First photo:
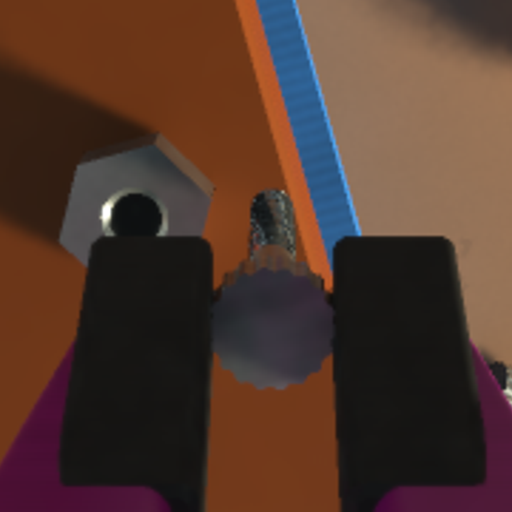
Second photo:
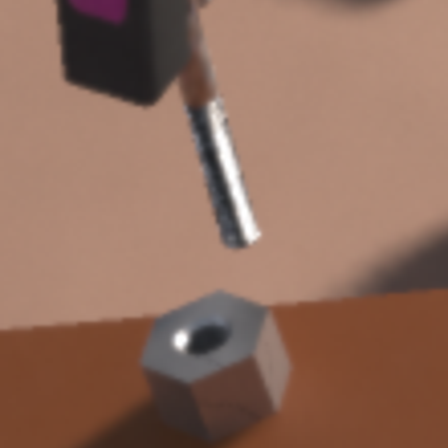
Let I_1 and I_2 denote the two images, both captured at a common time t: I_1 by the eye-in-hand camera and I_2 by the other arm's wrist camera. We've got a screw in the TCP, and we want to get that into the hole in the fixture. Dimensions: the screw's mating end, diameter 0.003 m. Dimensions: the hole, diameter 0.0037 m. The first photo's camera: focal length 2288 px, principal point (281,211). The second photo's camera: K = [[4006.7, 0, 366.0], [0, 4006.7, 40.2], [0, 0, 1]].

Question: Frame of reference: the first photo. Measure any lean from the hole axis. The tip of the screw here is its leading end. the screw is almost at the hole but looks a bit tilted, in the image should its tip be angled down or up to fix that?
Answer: its tip should be angled down.
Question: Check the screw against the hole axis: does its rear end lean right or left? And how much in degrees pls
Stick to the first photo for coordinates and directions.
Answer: 0°
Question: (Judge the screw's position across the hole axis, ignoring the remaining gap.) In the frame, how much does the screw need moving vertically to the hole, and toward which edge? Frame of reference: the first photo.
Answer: 1.1 mm, toward the bottom edge
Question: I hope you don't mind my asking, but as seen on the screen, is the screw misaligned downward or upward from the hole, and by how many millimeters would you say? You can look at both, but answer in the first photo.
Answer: Upward, 1.1 mm
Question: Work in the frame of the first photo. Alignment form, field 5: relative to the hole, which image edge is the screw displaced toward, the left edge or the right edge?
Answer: Right edge
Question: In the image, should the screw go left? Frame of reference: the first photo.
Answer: Yes
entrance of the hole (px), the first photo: (135,220)
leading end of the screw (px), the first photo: (272,209)
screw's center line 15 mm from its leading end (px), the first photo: (272,269)
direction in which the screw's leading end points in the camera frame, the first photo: [0.00, -0.25, 0.97]
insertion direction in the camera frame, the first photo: [0.00, -0.16, 0.99]
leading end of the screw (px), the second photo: (240,238)
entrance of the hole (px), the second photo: (204,335)
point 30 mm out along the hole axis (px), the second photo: (83,27)
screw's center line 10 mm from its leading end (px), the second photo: (213,140)
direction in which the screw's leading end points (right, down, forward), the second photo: [0.19, 0.78, 0.59]
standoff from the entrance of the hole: 1.8 mm
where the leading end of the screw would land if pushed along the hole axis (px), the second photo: (247,255)
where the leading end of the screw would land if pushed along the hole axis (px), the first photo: (272,204)
